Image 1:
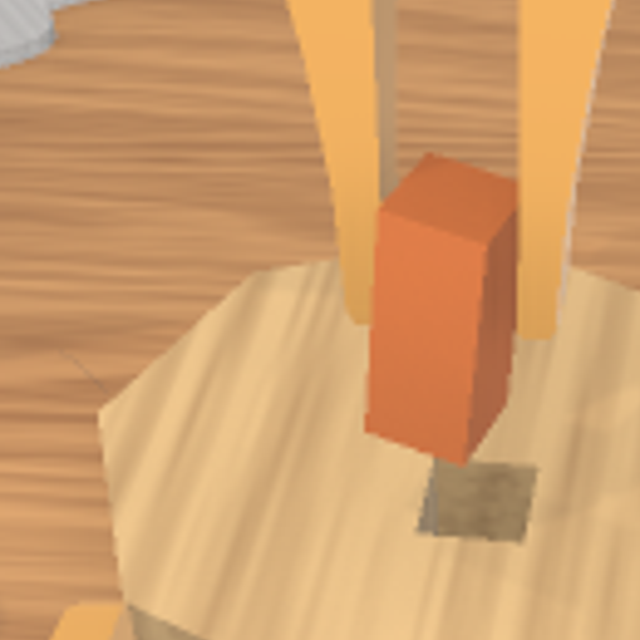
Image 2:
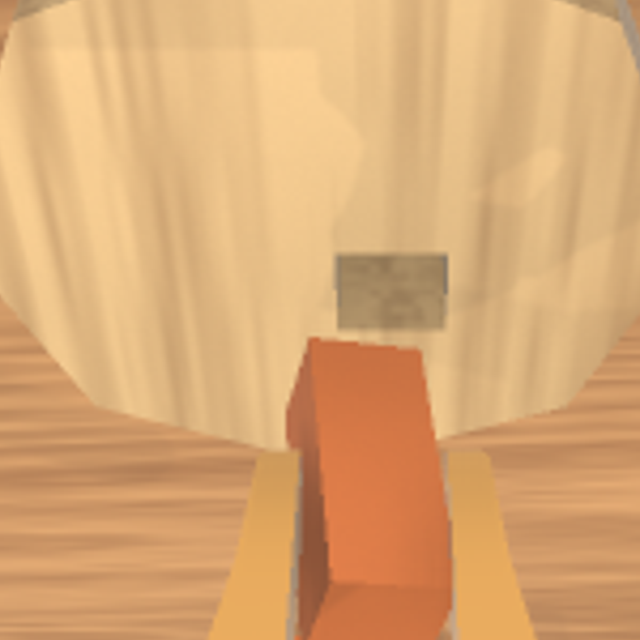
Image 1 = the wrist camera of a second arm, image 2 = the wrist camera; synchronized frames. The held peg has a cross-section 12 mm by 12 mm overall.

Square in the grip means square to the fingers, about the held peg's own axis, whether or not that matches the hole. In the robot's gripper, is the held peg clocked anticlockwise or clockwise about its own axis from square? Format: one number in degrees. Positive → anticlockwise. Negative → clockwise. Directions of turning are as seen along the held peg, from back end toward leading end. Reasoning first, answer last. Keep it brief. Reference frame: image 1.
Across its leading end, its midline runs from [388, 400] to [486, 434]
Square in the fingers, that would run from [384, 408] to [489, 426]
So it's rolled about 15° clockwise
Answer: -15
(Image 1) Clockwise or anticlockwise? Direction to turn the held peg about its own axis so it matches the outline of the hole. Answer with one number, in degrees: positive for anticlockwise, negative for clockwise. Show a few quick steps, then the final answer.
Across its leading end, its midline runs from [388, 400] to [486, 434]
Matched to the hole, that would run from [384, 409] to [489, 426]
So it's rolled about 15° clockwise
Answer: 15
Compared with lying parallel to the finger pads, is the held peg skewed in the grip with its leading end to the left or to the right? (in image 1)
Left
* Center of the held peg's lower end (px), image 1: [436, 417]
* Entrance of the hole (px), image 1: [478, 499]
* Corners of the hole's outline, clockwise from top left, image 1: [434, 457], [539, 466], [523, 543], [415, 533]
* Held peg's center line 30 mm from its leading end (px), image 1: [456, 197]
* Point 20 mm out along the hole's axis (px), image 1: [473, 371]
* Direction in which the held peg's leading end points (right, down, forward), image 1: [-0.13, 0.77, 0.62]
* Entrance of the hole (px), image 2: [391, 293]
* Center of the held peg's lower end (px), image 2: [351, 382]
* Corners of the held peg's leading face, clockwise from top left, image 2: [309, 337], [420, 349], [391, 424], [285, 414]
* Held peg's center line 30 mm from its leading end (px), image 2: [379, 623]
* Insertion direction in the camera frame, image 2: [0.00, -0.71, 0.71]
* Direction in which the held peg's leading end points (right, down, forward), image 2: [-0.10, -0.67, 0.74]
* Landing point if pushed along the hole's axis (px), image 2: [353, 295]
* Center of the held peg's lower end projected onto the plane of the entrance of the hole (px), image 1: [441, 497]
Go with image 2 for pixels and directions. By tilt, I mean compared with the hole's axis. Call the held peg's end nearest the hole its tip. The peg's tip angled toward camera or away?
away
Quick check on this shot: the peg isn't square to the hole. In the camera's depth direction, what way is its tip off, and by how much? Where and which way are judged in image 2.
Away from the camera, 3°
